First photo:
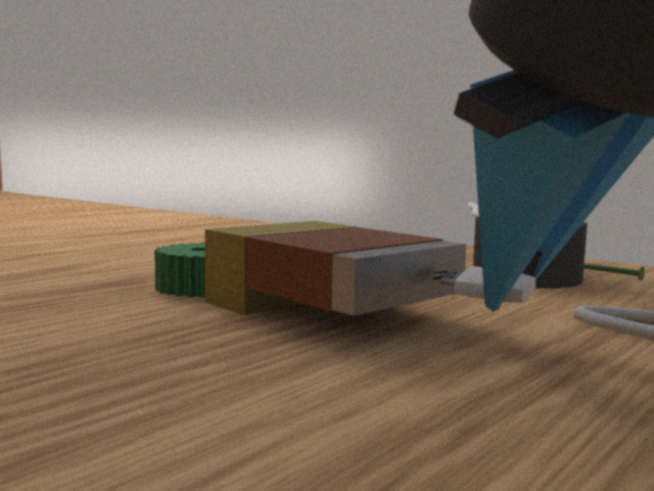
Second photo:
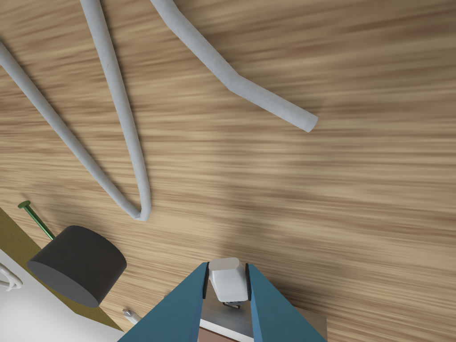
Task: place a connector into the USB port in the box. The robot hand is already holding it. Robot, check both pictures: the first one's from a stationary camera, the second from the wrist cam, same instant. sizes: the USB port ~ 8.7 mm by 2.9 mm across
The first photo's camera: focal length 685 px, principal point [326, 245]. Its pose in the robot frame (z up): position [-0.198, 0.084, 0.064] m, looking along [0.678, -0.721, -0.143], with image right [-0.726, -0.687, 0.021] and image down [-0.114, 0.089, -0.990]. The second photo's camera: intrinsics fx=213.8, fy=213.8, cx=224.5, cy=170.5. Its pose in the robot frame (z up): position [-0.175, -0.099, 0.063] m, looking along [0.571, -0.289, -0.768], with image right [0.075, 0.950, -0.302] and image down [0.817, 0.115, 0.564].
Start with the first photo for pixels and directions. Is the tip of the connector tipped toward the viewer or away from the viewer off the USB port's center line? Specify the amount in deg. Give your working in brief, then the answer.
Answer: If it were straight, the connector would be seen about 53° from end-on
It's seen about 65° from end-on
Its back end leans 65 - 53 = 12° away from the viewer, so its tip points toward the viewer
Final answer: 12 degrees toward

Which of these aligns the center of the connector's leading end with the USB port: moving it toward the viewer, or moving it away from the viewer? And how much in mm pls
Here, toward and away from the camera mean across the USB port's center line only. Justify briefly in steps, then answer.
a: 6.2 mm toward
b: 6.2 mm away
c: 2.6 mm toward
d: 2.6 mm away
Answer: The first photo: tip at [445, 277], USB port at [440, 275]
The second photo: tip at [236, 302], USB port at [231, 304]
Let g be the gap along the axis, d the offset away from the first photo's camera, and s the offset downward in the first photo
s ≈ 0.4 mm
In the first photo it looks 1.7 mm out along the axis: 0.8 g + 0.6 d = 1.7
In the second photo it looks 2.5 mm across the axis (right is positive): -0.88 d + 0.47 s = 2.5
Solving: g = 4.1 mm, d = -2.6 mm
Final answer: d

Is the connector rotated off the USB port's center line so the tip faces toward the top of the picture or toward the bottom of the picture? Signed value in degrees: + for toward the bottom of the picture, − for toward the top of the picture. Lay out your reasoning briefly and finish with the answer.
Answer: Tip at [445, 277]
20 mm back along its center line: [499, 285]
If it were straight, that would be at [494, 286]
The difference has a component of 2.1 px toward the top of the picture
At about 3.04 px/mm, that's 2.1 / 3.04 = 0.7 mm
Its back end leans asin(0.7 / 20) = 2° that way, so its tip points toward the bottom of the picture
Final answer: +2

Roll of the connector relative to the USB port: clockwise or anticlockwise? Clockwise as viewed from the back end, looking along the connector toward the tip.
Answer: Anticlockwise

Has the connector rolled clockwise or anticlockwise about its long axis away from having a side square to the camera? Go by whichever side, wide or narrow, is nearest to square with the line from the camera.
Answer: Anticlockwise
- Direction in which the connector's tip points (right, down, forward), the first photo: [-0.81, -0.11, 0.57]
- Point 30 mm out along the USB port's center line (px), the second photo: [232, 271]
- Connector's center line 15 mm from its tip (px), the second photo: [230, 284]
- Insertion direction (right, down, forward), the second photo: [0.01, 0.81, 0.59]
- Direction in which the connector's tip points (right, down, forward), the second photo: [0.20, 0.83, 0.52]
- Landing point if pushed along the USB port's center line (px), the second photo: [236, 306]
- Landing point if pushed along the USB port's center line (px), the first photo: [435, 275]

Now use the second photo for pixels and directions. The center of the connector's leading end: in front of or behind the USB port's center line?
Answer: In front

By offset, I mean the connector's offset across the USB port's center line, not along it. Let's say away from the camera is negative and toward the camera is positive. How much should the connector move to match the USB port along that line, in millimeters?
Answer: -0.8 mm
